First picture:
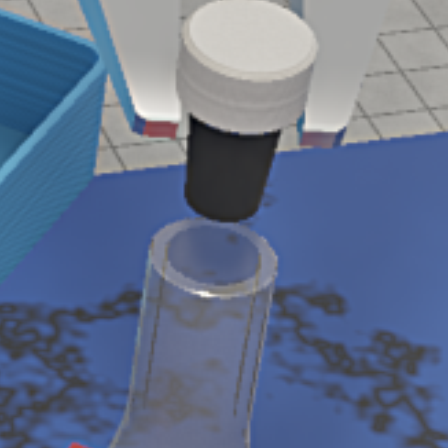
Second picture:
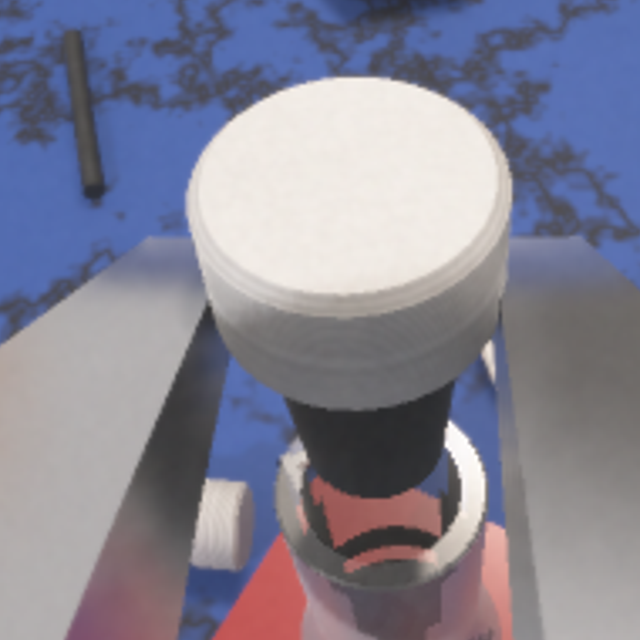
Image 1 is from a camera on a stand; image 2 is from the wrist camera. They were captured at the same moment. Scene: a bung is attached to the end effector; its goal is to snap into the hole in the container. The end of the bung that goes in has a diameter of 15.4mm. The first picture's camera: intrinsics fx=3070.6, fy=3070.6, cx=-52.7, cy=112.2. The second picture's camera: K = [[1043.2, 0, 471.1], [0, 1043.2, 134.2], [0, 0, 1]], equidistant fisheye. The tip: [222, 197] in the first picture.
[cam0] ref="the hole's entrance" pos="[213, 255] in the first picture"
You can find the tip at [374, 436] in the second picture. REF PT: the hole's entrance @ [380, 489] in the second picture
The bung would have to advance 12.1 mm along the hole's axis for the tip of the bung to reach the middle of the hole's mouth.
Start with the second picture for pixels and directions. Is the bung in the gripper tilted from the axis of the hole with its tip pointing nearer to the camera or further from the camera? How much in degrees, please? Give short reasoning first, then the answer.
Tip at [374, 436]
30 mm back along its center line: [351, 216]
If it were straight, that would be at [350, 234]
The difference has a component of 18.4 px further from the camera
At about 11.6 px/mm, that's 18.4 / 11.6 = 1.6 mm
Its top leans asin(1.6 / 30) = 3° that way, so its tip points nearer to the camera
Answer: Nearer, 3°

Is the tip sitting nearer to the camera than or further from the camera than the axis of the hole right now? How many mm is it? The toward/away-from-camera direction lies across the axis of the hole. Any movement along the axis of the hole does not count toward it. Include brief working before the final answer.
The second picture: tip at [374, 436], hole at [380, 489]
The first picture: tip at [222, 197], hole at [213, 255]
Let g be the gap along the axis, d the offset away from the second picture's camera, and s the offset to the right in the second picture
s ≈ 0.0 mm
In the second picture it looks 4.9 mm out along the axis: 0.41 g + 0.91 d = 4.9
In the first picture it looks 9.6 mm out along the axis: 0.8 g - 0.58 d - 0.18 s = 9.6
Solving: g = 12.0 mm, d = 0.0 mm
Answer: 0.0 mm
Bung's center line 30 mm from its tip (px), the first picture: [247, 54]
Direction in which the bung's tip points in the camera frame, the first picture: [-0.08, 0.78, 0.62]
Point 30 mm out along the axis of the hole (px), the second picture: [361, 331]
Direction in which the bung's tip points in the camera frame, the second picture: [-0.02, 0.72, 0.69]
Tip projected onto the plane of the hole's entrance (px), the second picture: [381, 489]
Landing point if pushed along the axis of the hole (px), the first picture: [213, 255]

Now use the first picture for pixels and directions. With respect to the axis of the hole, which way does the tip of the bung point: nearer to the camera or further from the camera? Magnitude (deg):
Further, 3°

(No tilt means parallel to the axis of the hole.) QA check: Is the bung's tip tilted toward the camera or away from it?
The tip is tilted 3° away from the camera.

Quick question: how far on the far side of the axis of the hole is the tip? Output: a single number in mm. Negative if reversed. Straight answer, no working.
0.0
